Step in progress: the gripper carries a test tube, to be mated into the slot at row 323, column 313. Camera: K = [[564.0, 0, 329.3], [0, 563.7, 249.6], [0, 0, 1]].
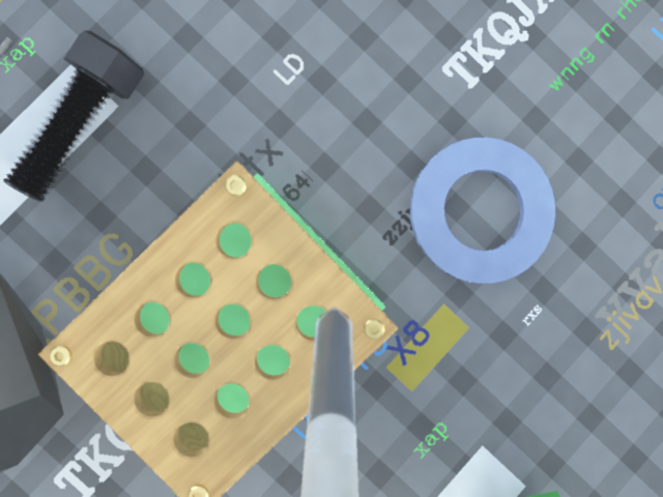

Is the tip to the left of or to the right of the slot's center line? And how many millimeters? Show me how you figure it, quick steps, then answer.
Tip at (334, 310), slot at (313, 323)
Gap along the axis ≈ 13.9 mm
Pushed straight in, it lands at (334, 303)
Its miss has a component of 20.8 px to the right
Scale that way ≈ 3.18 px/mm
Offset = 20.8 / 3.18 = 6.5 mm
Answer: right, 6.5 mm
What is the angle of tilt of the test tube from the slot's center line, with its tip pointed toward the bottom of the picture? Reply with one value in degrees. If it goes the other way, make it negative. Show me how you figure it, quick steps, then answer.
Tip at (334, 310)
50 mm back along its center line: (331, 426)
If it were straight, that would be at (334, 347)
The difference has a component of 83.0 px toward the bottom of the picture
At about 4.82 px/mm, that's 83.0 / 4.82 = 17.2 mm
Its tail end leans asin(17.2 / 50) = 20° that way, so its tip points toward the top of the picture
Answer: -20
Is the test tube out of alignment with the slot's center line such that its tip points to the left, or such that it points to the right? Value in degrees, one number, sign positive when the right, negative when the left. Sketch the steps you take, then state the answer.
Tip at (334, 310)
50 mm back along its center line: (331, 426)
If it were straight, that would be at (334, 347)
The difference has a component of 3.3 px to the left
At about 4.88 px/mm, that's 3.3 / 4.88 = 0.7 mm
Its tail end leans asin(0.7 / 50) = 1° that way, so its tip points to the right
Answer: +1
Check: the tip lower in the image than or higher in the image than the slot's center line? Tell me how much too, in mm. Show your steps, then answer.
Tip at (334, 310), slot at (313, 323)
Gap along the axis ≈ 13.9 mm
Pushed straight in, it lands at (334, 303)
Its miss has a component of 19.8 px toward the top of the picture
Scale that way ≈ 3.16 px/mm
Offset = 19.8 / 3.16 = 6.3 mm
Answer: higher, 6.3 mm
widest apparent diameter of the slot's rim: 36 px
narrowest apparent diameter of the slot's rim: 35 px
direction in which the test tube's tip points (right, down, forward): [0.02, -0.39, 0.92]
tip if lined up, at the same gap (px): (311, 331)
